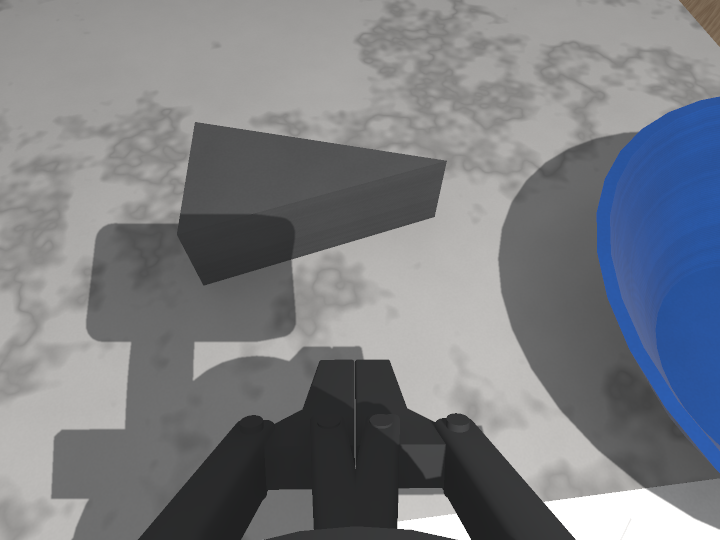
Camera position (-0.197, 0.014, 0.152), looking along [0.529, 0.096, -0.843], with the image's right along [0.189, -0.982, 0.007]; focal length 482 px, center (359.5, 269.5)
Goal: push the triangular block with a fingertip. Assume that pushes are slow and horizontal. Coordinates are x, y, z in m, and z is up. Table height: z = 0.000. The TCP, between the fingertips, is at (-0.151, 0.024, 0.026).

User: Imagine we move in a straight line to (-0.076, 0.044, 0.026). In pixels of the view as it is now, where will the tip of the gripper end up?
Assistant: (341, 166)

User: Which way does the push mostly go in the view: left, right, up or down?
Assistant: up

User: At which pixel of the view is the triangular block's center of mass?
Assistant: (280, 199)

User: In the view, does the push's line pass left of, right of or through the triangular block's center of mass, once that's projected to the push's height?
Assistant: Right of it

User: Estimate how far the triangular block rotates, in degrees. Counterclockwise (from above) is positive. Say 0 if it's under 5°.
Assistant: 28

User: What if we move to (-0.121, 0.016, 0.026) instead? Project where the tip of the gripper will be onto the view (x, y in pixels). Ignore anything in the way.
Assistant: (400, 287)

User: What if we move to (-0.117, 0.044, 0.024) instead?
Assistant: (314, 262)
